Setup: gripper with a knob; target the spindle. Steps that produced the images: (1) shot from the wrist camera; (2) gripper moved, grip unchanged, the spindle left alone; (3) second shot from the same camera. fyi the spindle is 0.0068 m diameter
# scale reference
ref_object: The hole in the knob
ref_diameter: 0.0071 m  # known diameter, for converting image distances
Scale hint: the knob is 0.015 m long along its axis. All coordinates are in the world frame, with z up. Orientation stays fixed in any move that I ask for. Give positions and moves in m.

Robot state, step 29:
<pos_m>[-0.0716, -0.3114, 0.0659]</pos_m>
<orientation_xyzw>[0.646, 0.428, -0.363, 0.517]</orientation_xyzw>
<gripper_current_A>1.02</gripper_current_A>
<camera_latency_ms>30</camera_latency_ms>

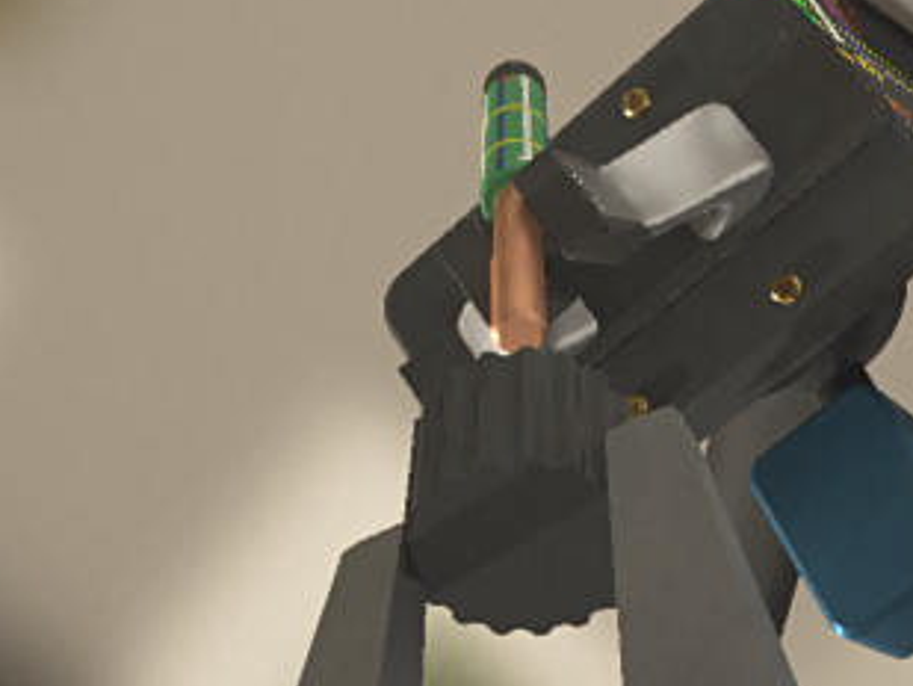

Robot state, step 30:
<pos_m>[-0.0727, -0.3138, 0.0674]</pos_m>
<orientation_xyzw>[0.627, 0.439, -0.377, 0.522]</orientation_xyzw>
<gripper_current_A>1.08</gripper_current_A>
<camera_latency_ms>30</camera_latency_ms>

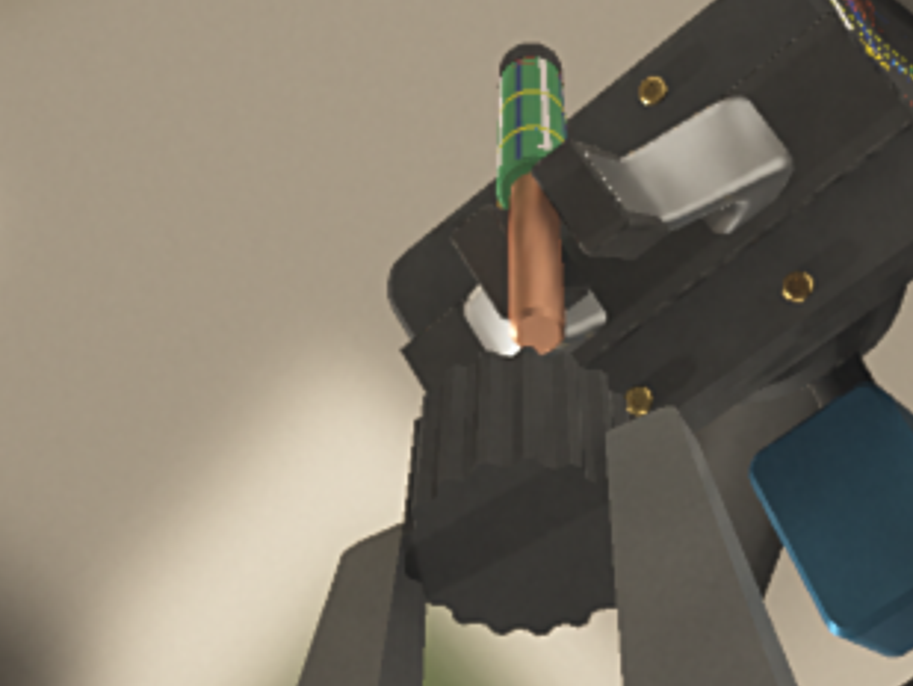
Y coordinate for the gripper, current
-0.3138
